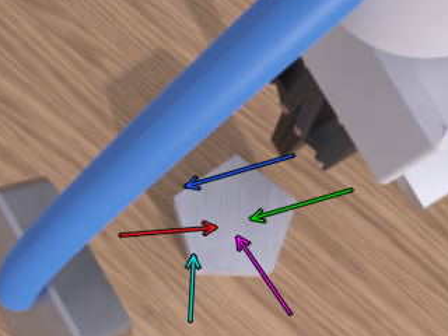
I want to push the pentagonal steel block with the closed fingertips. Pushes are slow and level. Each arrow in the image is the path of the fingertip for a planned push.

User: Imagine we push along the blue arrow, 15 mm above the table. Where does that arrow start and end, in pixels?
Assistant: From (293, 155) to (186, 186)

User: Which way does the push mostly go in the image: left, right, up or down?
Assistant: left

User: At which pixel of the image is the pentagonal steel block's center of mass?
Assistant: (231, 223)

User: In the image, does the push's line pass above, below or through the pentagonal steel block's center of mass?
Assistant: Above it

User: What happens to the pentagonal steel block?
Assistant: It slides, and turns counterclockwise by about 40° (seen from above).
